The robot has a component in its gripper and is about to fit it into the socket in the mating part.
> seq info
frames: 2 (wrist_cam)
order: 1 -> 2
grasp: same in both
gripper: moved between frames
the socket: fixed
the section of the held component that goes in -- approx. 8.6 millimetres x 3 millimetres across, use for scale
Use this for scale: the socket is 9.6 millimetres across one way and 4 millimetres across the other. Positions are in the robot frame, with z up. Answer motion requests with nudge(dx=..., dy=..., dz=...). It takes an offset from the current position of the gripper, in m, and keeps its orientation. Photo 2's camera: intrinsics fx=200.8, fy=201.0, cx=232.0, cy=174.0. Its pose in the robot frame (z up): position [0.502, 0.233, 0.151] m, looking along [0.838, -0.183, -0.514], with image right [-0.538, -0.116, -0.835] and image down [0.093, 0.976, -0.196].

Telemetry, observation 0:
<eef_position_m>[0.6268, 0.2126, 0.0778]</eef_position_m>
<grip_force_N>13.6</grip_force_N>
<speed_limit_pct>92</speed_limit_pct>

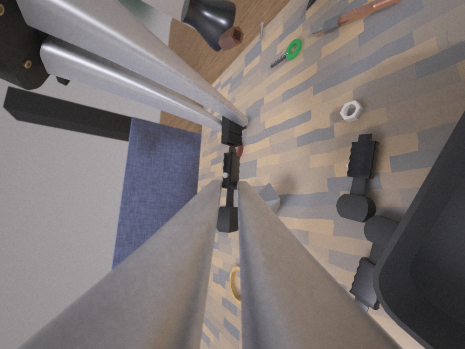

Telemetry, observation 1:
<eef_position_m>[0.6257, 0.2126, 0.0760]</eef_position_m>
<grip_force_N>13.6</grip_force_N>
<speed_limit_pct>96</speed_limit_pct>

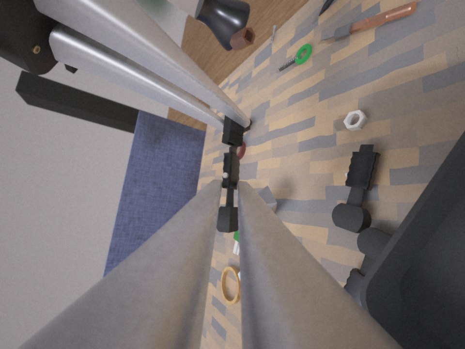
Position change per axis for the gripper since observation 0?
[-0.0011, 0.0000, -0.0018]
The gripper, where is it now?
[0.6257, 0.2126, 0.0760]
